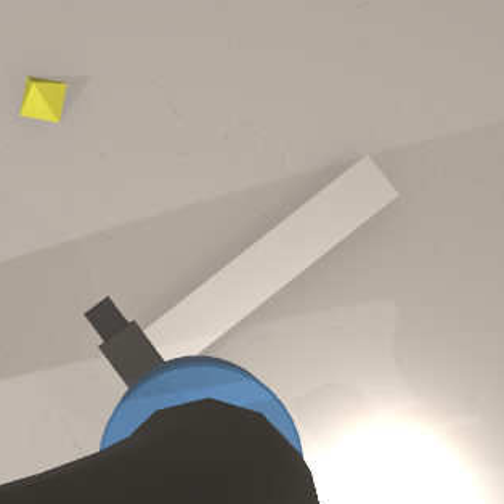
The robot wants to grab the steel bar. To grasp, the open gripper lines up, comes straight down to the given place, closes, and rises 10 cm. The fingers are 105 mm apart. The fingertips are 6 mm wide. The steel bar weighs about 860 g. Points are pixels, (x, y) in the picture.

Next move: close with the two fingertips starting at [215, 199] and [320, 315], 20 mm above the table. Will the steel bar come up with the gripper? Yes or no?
No
